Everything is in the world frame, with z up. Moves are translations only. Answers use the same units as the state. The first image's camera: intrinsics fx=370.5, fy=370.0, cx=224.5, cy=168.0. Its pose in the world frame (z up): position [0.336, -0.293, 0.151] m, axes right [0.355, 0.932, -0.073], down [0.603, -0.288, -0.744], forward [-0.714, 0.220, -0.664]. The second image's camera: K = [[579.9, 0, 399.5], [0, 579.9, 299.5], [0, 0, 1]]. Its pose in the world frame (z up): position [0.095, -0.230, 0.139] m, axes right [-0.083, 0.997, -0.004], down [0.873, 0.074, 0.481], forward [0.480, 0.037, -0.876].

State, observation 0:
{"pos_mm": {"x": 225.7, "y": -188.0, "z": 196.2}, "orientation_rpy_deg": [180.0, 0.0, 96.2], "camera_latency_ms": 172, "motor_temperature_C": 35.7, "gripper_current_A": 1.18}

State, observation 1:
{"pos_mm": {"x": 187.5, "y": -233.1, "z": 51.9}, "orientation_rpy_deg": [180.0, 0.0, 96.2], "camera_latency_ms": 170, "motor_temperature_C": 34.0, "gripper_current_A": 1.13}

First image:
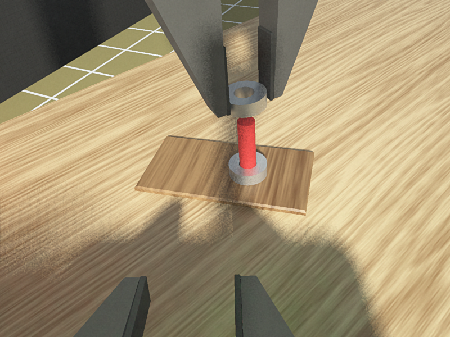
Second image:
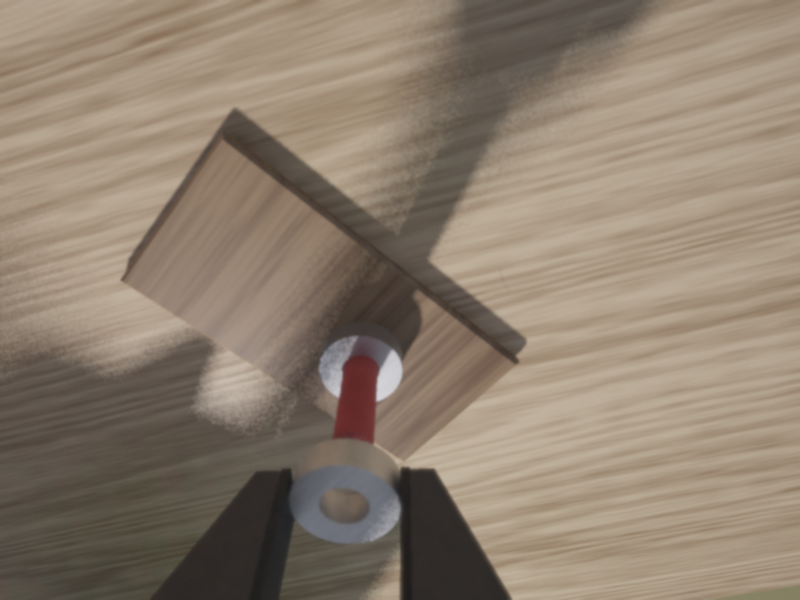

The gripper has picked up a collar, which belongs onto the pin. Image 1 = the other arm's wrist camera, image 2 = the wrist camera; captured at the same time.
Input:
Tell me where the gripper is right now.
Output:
{"x": 187.5, "y": -233.1, "z": 51.9}
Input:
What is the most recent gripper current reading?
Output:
1.13 A
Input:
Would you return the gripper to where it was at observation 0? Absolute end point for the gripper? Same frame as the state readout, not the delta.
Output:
{"x": 225.7, "y": -188.0, "z": 196.2}
